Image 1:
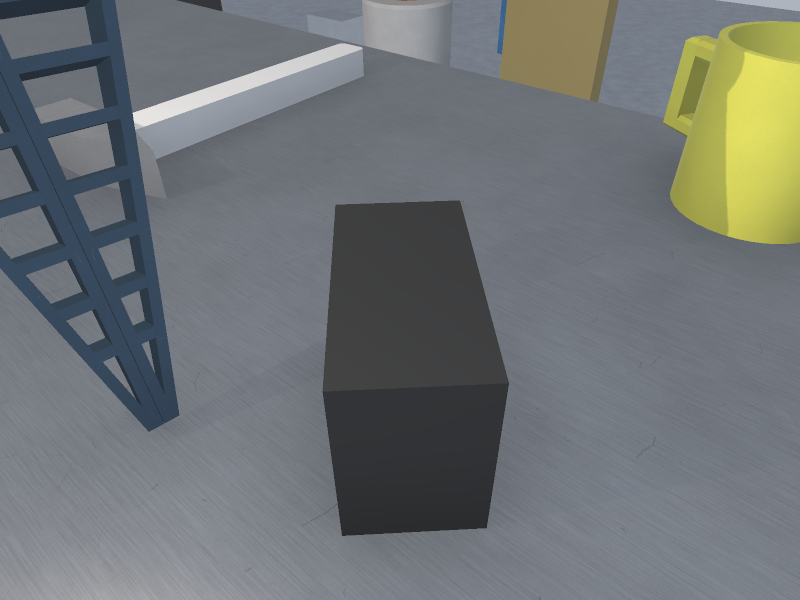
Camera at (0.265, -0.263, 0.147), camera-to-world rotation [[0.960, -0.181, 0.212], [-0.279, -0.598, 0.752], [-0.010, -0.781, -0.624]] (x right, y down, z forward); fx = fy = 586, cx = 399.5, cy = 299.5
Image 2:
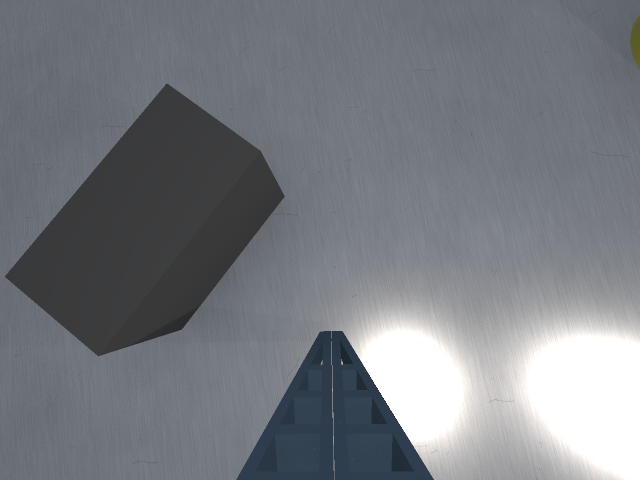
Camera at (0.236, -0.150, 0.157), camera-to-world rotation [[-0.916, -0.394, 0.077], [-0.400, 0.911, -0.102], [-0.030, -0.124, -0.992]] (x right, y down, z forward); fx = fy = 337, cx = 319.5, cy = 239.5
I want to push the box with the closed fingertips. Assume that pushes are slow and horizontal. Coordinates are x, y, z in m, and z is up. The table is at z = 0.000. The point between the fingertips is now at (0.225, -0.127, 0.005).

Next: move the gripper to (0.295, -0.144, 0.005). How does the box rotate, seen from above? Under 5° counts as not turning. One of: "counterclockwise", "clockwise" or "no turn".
no turn
